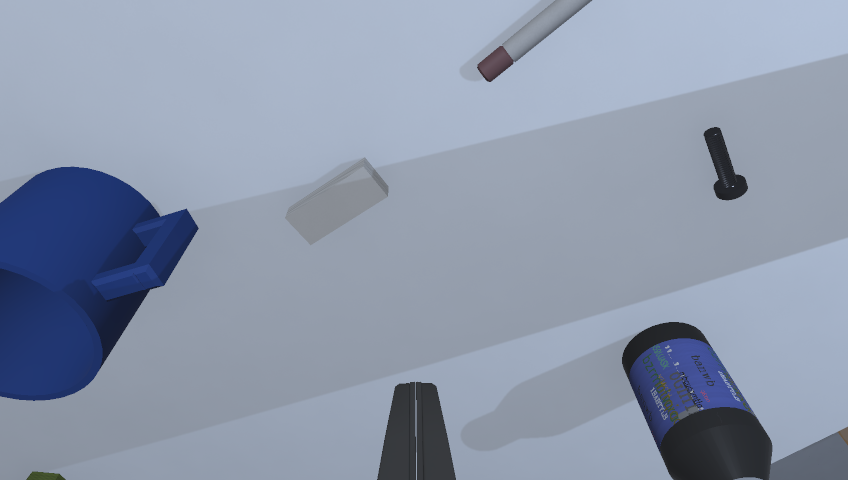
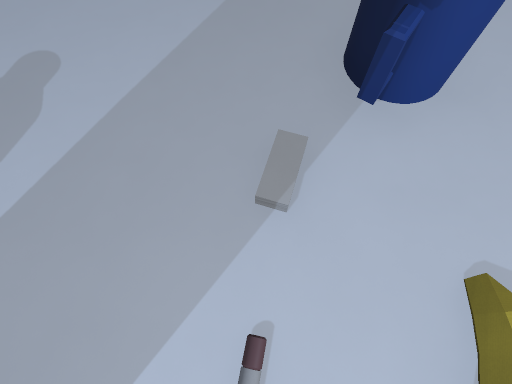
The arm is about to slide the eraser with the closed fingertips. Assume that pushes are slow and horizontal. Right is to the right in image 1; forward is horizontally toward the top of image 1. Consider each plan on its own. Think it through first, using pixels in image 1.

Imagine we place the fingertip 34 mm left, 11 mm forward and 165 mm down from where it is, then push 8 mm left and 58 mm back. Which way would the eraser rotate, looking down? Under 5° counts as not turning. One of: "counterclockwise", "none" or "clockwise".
Center of mass: (337, 202)
Path: (342, 115) to (336, 220)
The line of the push goes through the center of mass.
The fingertip meets that side 42° from head-on, so it slides along it, and the force ends up left of the center of mass.
That turns it clockwise.
Answer: clockwise

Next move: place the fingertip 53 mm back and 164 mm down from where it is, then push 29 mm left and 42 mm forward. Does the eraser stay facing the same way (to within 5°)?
Center of mass: (337, 202)
Path: (413, 230) to (355, 159)
Looking along the push, its line passes 23 mm right of the center of mass.
Pushing on the right turns it counterclockwise.
Answer: No.

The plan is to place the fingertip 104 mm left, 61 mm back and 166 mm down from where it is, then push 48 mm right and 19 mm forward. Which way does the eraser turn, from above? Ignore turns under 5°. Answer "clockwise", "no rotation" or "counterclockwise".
Center of mass: (337, 202)
Path: (224, 242) to (307, 211)
The line of the push goes through the center of mass.
That leaves almost no lever to turn it.
Answer: no rotation

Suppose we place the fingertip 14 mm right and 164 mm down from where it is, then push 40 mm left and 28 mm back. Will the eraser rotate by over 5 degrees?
Center of mass: (337, 202)
Path: (442, 137) to (363, 189)
Looking along the push, its line passes 1 mm left of the center of mass.
That leaves almost no lever to turn it.
Answer: No.

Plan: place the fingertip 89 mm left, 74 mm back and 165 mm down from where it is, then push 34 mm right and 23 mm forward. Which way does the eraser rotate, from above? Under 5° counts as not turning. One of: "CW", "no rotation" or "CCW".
Center of mass: (337, 202)
Path: (254, 263) to (310, 227)
Looking along the push, its line passes 4 mm right of the center of mass.
That leaves almost no lever to turn it.
Answer: no rotation
